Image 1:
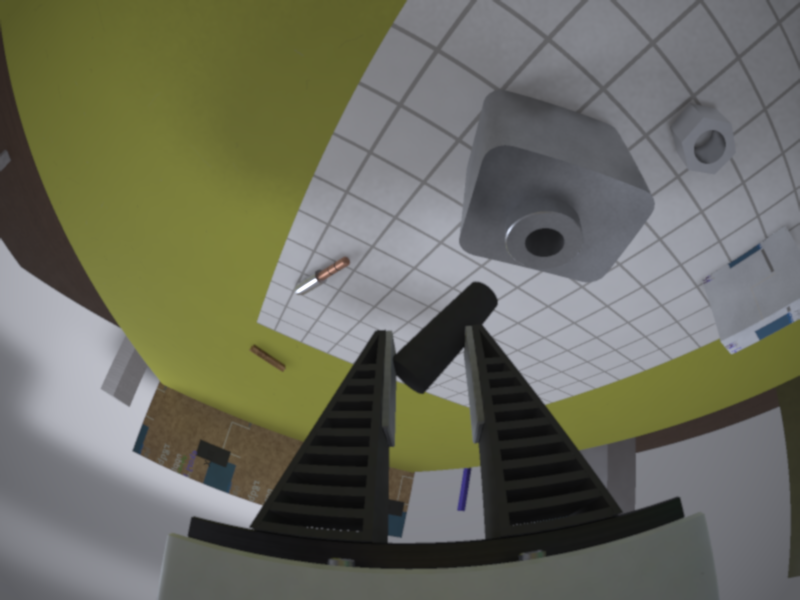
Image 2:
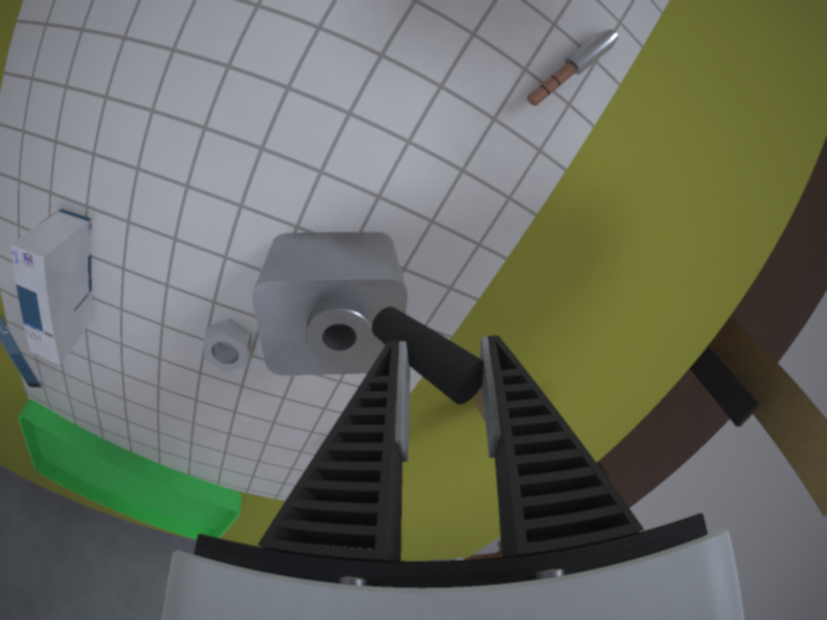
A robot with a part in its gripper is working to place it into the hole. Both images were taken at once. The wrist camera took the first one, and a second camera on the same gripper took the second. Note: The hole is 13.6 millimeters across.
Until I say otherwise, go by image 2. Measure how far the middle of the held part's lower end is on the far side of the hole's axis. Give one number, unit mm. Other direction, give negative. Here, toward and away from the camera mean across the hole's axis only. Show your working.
Image 2: leading end at [385, 322], hole at [339, 337]
Image 1: leading end at [483, 295], hole at [544, 243]
Let g be the gap along the axis, d the offset away from image 2's camera, and s the offset to the right in image 2
s ≈ 17.2 mm
In image 2 it looks -5.0 mm out along the axis: 0.63 g + 0.77 d - 0.07 s = -5.0
In image 1 it looks 15.4 mm out along the axis: 0.71 g - 0.65 d - 0.28 s = 15.4
Solving: g = 13.7 mm, d = -16.1 mm
So: -16.1
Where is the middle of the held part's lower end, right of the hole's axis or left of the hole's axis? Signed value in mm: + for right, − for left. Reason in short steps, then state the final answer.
Leading end at [385, 322], hole at [339, 337]
Gap along the axis ≈ 13.7 mm
Pushed straight in, it lands at [381, 300]
Its miss has a component of 45.3 px right
Scale that way ≈ 2.64 px/mm
Offset = 45.3 / 2.64 = 17.2 mm
So: 17.2
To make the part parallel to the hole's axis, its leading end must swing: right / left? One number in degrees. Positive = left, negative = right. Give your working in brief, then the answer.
Leading end at [385, 322]
30 mm back along its center line: [449, 367]
If it were straight, that would be at [397, 387]
The difference has a component of 55.3 px right
At about 3.52 px/mm, that's 55.3 / 3.52 = 15.7 mm
Its rear end leans asin(15.7 / 30) = 32° that way, so its leading end points left
So: -32
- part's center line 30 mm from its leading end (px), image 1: [425, 357]
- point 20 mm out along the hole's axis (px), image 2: [340, 373]
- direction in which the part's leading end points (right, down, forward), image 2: [-0.66, -0.42, 0.63]
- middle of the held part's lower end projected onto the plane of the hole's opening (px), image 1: [485, 264]
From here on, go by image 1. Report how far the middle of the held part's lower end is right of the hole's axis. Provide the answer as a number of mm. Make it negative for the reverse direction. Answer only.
-20.9
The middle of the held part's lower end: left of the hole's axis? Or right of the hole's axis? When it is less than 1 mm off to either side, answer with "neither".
left
